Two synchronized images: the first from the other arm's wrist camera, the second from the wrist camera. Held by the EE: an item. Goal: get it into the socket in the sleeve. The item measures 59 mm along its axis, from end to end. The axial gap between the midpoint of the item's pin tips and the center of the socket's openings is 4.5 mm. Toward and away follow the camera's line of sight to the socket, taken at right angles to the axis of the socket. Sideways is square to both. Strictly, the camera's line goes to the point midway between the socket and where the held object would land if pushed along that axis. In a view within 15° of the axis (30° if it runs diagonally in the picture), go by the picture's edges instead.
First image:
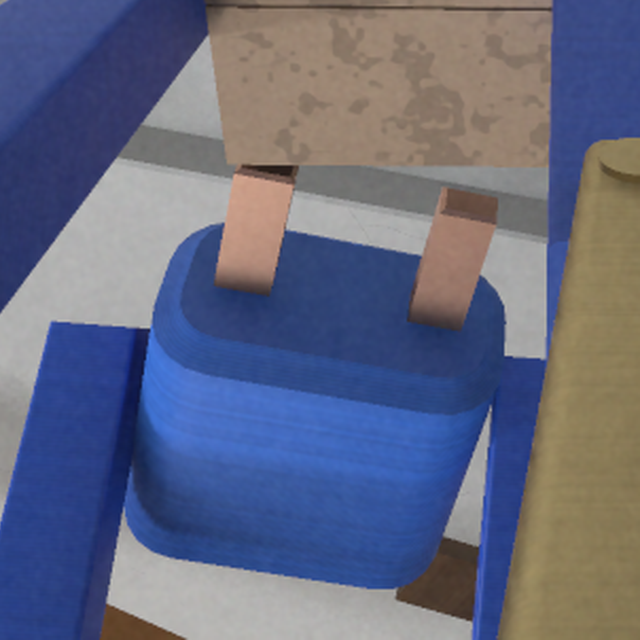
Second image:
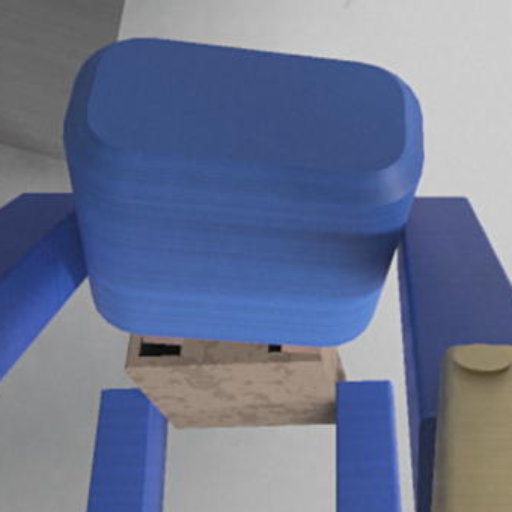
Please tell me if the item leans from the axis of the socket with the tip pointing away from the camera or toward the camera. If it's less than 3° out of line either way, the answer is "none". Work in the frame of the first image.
Toward

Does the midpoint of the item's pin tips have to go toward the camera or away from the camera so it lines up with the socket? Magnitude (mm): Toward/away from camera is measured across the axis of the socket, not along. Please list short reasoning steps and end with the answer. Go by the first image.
The first image: tip at (370, 182), socket at (394, 139)
The second image: tip at (233, 338), socket at (225, 340)
Let g be the gap along the axis, d the offset away from the first image's camera, and s the offset to the right in the first image
s ≈ -2.9 mm
In the first image it looks 4.3 mm out along the axis: 0.78 g - 0.63 d - 0.01 s = 4.3
In the second image it looks -0.4 mm out along the axis: 0.45 g + 0.66 d + 0.6 s = -0.4
Solving: g = 4.6 mm, d = -1.1 mm
Final answer: Away, 1.1 mm

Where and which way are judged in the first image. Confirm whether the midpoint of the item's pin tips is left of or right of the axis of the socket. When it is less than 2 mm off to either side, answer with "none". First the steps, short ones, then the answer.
Tip at (370, 182), socket at (394, 139)
Gap along the axis ≈ 4.5 mm
Pushed straight in, it lands at (368, 149)
Its miss has a component of 27.2 px left
Scale that way ≈ 9.52 px/mm
Offset = 27.2 / 9.52 = 2.9 mm
Final answer: Left

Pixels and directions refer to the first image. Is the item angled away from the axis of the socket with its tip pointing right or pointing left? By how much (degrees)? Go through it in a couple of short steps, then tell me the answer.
Tip at (370, 182)
50 mm back along its center line: (298, 461)
If it were straight, that would be at (393, 492)
The difference has a component of 94.5 px left
At about 8.11 px/mm, that's 94.5 / 8.11 = 11.7 mm
Its tail end leans asin(11.7 / 50) = 14° that way, so its tip points right
Final answer: Right, 14°
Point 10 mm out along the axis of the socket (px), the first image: (399, 211)
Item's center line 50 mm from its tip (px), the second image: (249, 152)
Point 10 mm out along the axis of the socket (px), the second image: (211, 316)
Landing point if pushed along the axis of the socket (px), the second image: (239, 349)
